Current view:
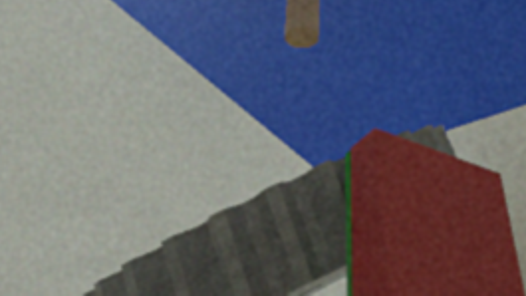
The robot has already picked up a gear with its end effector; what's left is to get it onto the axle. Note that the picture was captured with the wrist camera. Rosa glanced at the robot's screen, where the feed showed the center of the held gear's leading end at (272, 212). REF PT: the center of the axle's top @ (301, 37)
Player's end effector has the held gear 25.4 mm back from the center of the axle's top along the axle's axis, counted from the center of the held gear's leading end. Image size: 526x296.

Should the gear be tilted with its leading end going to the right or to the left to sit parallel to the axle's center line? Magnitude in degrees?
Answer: 25° right
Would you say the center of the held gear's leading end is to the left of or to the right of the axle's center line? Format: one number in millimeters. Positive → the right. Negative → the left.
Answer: -2.9
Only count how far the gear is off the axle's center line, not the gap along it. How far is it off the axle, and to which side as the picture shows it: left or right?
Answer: 2.9 mm to the left
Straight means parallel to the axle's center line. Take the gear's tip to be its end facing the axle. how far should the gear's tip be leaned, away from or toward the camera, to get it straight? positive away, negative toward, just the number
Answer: +20°
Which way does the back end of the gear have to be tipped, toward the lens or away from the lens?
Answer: Toward the lens
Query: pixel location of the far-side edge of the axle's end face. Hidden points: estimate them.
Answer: (301, 48)
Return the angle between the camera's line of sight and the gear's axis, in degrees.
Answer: 84
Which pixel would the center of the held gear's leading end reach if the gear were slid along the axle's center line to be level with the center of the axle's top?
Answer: (282, 40)
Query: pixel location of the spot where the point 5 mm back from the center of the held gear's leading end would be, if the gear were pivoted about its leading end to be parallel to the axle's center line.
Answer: (270, 254)
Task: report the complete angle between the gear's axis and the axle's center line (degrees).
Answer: 31
